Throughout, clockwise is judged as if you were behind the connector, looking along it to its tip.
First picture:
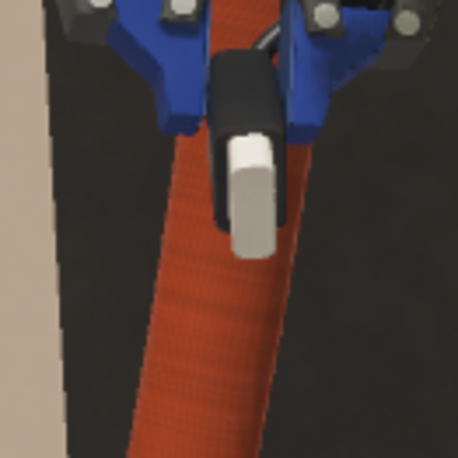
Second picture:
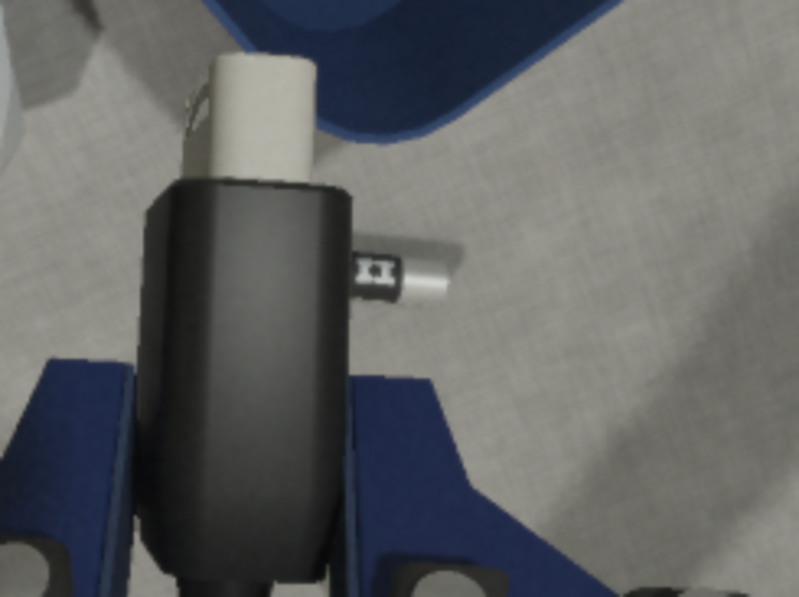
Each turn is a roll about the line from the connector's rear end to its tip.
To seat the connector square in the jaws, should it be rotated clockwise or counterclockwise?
Counterclockwise
